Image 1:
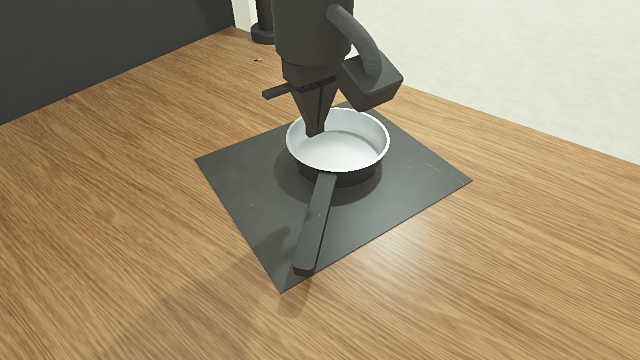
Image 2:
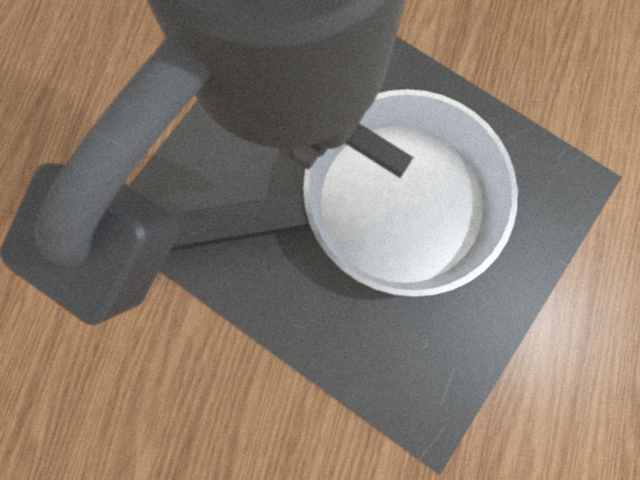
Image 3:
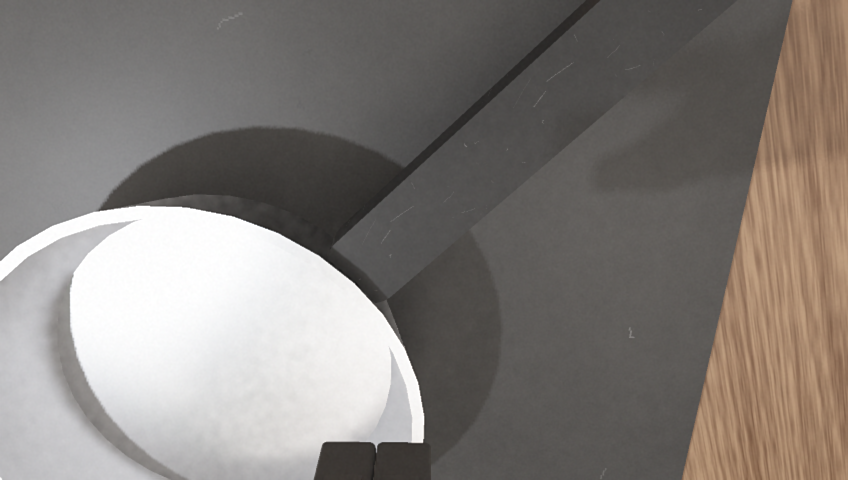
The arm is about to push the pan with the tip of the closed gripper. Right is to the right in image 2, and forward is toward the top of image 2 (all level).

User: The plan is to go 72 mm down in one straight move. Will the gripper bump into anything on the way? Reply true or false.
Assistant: true
